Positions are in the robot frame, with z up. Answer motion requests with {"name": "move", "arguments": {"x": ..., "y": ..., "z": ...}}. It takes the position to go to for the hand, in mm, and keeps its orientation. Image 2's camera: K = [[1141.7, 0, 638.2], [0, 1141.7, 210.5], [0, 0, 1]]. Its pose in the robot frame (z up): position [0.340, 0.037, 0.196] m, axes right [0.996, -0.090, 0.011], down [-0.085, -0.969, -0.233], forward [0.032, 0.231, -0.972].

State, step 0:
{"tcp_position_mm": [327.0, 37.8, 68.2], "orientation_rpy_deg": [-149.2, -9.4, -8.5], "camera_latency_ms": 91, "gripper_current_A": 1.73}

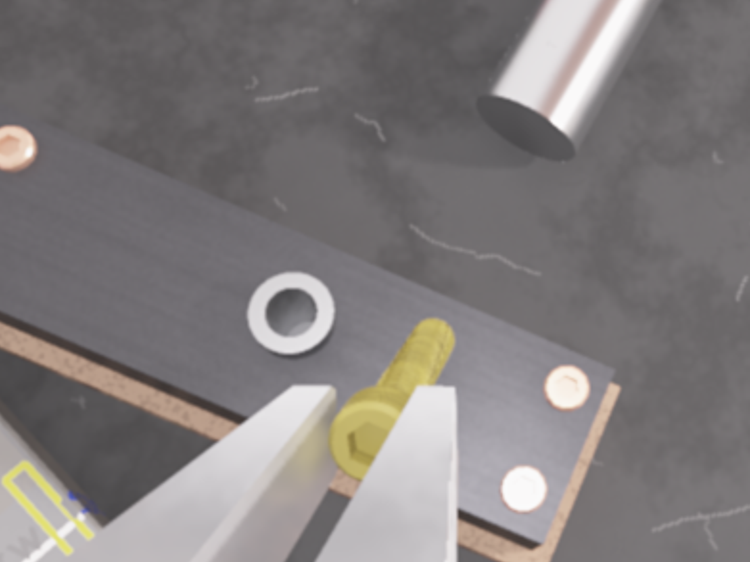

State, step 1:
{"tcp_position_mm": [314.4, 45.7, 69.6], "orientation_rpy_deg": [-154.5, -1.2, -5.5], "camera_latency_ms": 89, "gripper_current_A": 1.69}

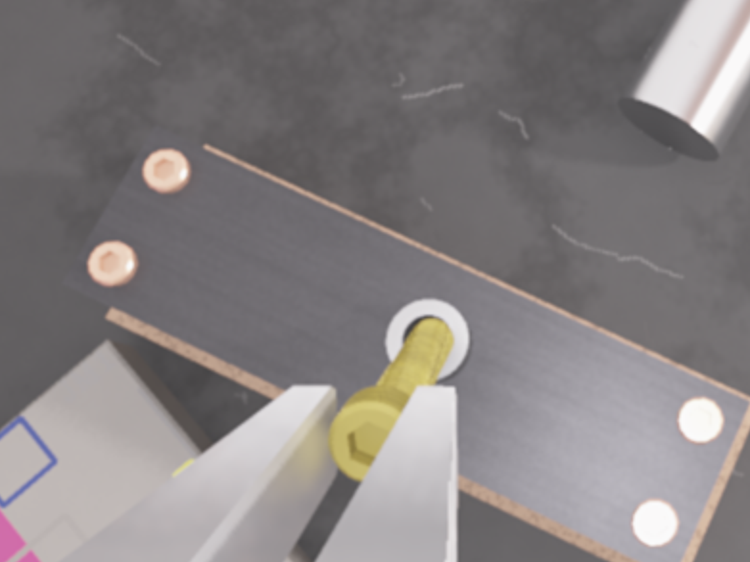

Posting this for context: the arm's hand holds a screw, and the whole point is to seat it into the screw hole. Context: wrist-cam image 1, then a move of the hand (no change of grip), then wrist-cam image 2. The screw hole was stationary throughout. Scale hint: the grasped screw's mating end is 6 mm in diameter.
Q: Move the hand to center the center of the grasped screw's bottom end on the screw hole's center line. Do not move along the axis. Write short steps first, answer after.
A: Now at [314.4, 45.7, 69.6]
Move by [-1.3, 0.3, 0.0]
x: 314.4 - 1.3 = 313.1
y: 45.7 + 0.3 = 46.0
z: 69.6 + 0.0 = 69.6
Answer: {"name": "move", "arguments": {"x": 313.1, "y": 46.0, "z": 69.6}}
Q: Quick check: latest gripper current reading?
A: 1.69 A
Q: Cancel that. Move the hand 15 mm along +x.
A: {"name": "move", "arguments": {"x": 329.4, "y": 45.7, "z": 69.6}}
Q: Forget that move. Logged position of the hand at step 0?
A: [327.0, 37.8, 68.2]
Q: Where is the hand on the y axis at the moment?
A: 45.7
